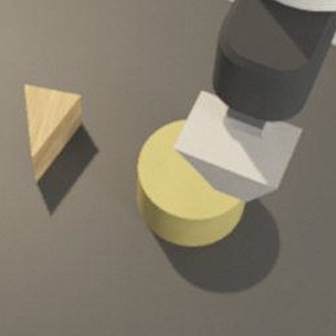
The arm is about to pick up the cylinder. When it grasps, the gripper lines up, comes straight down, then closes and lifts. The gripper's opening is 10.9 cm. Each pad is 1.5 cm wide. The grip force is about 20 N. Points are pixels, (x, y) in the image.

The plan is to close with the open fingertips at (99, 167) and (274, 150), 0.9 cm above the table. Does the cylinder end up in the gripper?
Yes
